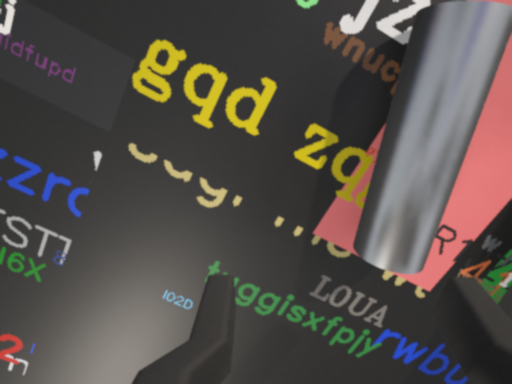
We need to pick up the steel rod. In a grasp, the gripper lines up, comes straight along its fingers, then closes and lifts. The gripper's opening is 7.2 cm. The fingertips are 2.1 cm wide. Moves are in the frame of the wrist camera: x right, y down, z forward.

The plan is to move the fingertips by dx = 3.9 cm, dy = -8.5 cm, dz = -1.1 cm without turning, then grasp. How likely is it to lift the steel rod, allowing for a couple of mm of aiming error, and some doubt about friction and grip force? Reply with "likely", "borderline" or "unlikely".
unlikely

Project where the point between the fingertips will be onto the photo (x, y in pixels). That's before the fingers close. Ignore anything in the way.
(468, 38)

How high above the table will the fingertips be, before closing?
2.8 cm
